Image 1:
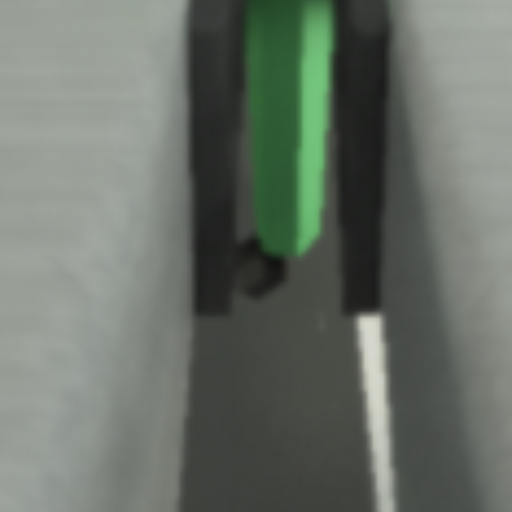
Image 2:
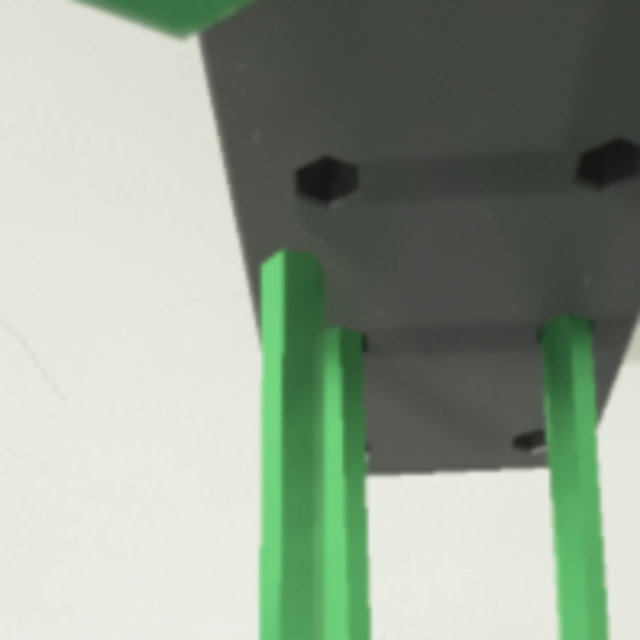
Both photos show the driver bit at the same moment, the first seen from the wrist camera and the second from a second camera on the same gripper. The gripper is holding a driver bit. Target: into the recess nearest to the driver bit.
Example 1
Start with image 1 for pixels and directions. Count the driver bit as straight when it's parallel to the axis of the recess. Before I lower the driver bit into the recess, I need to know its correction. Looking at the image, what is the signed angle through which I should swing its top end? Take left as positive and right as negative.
2°

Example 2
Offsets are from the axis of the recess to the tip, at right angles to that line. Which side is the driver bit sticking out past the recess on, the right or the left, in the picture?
right

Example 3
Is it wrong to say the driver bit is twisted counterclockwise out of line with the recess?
No
